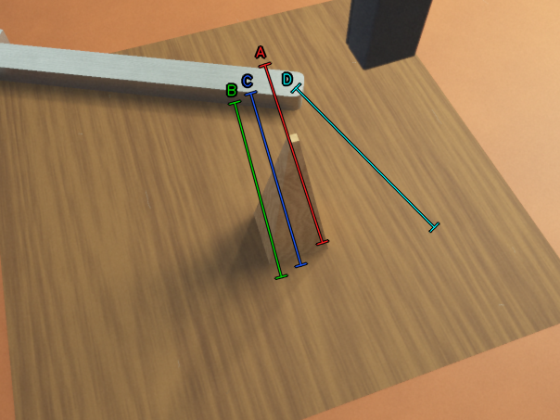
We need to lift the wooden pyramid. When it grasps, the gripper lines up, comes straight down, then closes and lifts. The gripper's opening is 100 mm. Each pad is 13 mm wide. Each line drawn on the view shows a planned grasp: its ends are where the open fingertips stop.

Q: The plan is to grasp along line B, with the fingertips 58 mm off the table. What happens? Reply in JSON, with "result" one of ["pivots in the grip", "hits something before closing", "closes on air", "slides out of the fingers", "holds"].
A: {"result": "closes on air"}
